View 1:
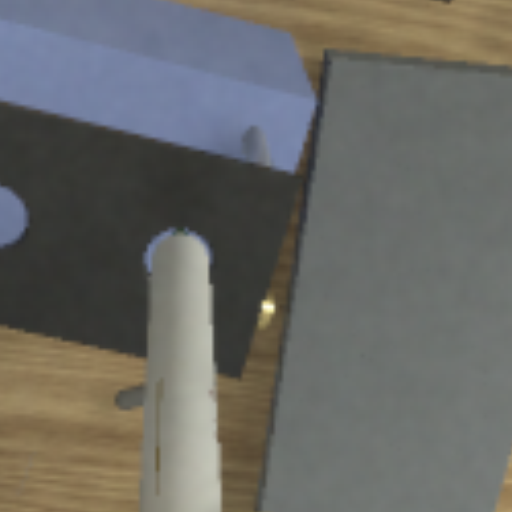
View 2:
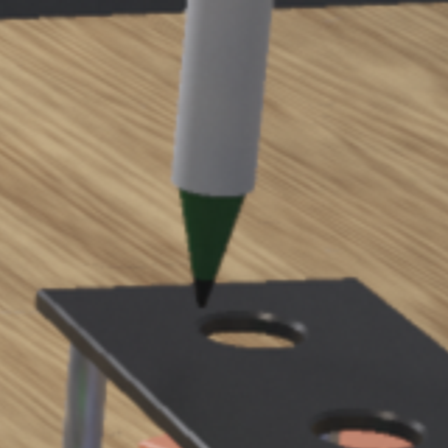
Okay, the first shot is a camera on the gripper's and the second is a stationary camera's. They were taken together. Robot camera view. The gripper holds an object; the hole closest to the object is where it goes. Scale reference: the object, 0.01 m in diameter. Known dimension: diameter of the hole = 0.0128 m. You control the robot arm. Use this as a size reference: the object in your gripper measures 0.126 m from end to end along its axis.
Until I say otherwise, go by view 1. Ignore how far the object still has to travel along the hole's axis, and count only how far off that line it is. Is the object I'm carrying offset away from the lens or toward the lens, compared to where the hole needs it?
It's offset toward the lens.
